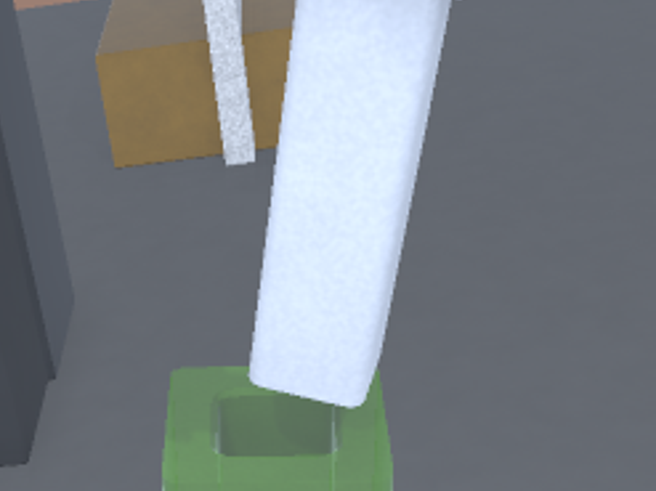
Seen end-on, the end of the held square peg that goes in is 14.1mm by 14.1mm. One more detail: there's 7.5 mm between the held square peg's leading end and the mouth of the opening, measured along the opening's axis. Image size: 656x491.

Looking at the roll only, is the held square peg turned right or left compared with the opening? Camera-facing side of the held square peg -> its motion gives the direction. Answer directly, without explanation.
Left
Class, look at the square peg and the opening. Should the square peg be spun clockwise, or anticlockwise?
anticlockwise
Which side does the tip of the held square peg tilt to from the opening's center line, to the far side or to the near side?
Far side
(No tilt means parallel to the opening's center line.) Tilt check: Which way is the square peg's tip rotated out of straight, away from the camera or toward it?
The tip is rotated 5.7° away from the camera.
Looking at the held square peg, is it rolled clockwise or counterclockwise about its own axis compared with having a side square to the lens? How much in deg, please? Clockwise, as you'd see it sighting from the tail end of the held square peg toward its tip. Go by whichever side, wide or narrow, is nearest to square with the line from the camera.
Clockwise, 7.4°
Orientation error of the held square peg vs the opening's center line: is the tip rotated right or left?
Left
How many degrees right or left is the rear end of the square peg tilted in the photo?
7.0° right.
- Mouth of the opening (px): (275, 420)
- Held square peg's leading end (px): (315, 363)
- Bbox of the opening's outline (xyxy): [215, 389, 337, 453]
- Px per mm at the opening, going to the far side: 4.3
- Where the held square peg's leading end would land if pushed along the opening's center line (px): (315, 416)
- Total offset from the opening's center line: 0.50 cm
